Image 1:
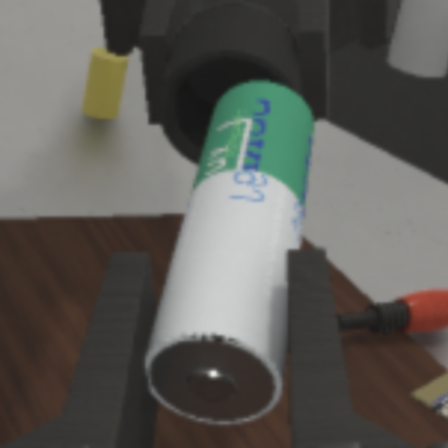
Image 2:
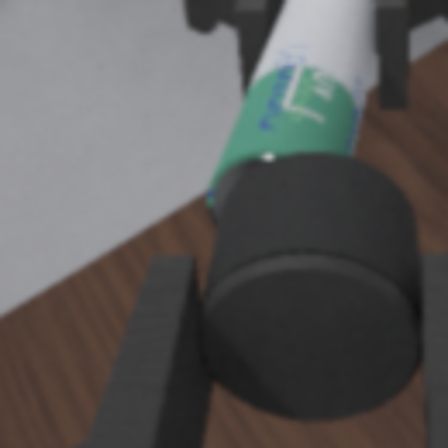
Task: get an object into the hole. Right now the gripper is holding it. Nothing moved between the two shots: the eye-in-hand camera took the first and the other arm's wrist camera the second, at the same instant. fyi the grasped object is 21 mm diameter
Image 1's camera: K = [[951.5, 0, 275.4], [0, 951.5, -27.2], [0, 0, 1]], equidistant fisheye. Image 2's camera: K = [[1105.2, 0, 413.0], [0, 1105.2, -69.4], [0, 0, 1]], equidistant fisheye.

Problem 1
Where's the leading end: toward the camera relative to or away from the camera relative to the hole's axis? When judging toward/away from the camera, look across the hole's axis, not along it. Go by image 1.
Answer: toward
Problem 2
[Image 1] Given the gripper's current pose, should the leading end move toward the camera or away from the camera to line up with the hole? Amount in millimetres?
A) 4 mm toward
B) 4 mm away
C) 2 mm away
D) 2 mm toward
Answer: C
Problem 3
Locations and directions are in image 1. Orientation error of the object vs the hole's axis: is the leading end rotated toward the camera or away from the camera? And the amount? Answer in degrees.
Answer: toward, 3.1°
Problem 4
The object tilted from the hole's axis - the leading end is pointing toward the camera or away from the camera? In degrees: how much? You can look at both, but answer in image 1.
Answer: toward, 3.1°
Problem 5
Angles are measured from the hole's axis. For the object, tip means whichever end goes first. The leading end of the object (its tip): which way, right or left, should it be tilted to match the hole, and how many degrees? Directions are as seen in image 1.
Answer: Left, 4.6°
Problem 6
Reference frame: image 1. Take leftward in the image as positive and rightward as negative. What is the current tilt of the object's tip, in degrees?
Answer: -4.6°
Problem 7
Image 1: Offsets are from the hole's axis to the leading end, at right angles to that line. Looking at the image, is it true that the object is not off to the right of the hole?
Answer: No
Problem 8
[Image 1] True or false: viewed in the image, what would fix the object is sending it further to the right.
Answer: False
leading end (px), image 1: [263, 123]
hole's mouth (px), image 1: [229, 114]
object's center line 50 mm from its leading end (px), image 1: [230, 291]
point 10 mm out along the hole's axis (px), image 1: [226, 139]
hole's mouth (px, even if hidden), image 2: [318, 234]
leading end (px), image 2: [271, 209]
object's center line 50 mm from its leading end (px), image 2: [316, 68]
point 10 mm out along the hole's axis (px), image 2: [321, 196]
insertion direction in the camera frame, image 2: [0.03, 0.37, -0.93]
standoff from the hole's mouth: 6 mm
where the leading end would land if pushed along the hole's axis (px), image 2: [268, 230]
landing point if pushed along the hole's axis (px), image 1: [264, 110]
